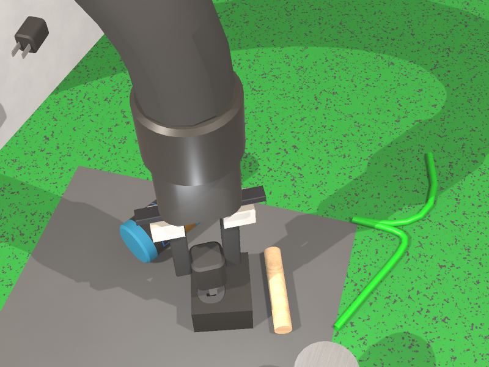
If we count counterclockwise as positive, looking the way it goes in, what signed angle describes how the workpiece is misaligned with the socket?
9°
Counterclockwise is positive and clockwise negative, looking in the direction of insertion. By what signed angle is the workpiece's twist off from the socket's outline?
+9°
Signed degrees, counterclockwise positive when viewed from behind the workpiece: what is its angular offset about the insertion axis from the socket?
+9
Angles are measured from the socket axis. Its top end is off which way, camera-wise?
Toward the camera.
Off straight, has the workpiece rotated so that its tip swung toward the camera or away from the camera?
Away from the camera
